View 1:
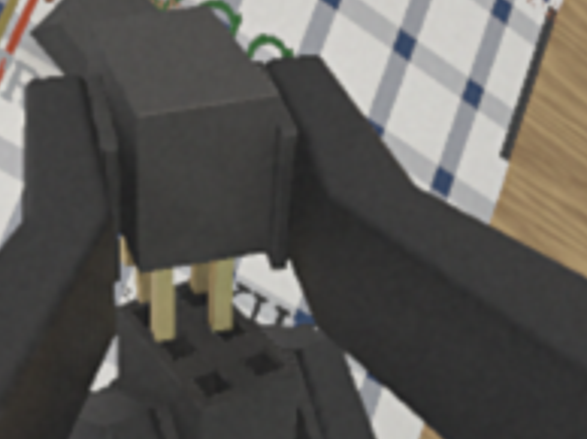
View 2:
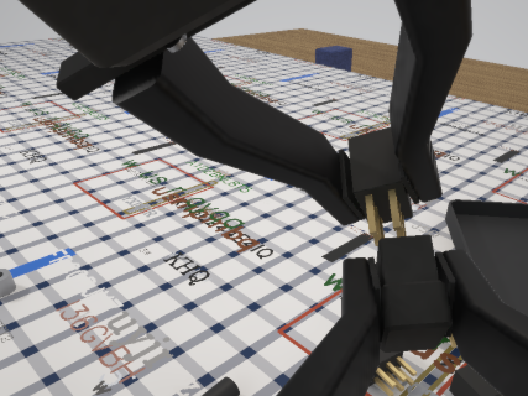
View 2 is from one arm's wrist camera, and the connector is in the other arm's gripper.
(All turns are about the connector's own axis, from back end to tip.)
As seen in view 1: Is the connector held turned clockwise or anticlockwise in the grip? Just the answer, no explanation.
Anticlockwise

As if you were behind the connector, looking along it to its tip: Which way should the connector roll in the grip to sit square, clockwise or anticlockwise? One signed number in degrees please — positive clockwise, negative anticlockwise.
8

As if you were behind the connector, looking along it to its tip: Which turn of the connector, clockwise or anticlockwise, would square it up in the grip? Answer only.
Clockwise

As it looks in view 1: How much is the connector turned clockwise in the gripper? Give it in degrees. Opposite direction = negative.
-8
